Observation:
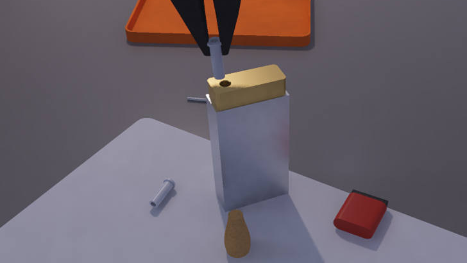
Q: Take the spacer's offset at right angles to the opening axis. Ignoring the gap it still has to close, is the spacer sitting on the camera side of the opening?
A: Yes

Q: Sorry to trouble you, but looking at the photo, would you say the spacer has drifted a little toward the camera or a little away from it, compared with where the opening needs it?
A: toward

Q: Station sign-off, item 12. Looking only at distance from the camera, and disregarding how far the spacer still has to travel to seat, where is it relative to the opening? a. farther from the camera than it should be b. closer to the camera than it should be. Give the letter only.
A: b

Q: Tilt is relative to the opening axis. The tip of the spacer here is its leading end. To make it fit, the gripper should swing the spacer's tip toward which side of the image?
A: Left

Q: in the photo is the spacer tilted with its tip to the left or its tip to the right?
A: right

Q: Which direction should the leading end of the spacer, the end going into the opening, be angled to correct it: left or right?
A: left

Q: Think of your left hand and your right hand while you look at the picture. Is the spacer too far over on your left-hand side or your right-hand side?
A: It's too far over on the left-hand side.
